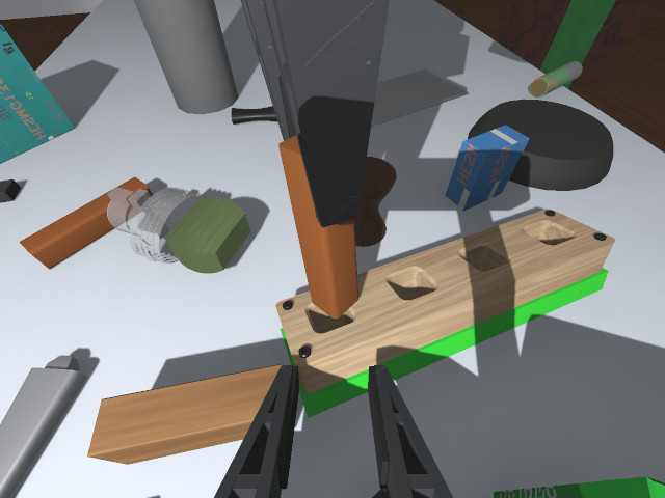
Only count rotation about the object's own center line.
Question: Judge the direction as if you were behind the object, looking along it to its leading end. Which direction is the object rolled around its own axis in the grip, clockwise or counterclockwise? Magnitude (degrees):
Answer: counterclockwise, 26°
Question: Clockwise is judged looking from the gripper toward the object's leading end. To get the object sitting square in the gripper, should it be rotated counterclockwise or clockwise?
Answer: clockwise
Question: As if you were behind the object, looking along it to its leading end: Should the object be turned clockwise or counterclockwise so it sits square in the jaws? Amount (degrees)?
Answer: clockwise, 26°
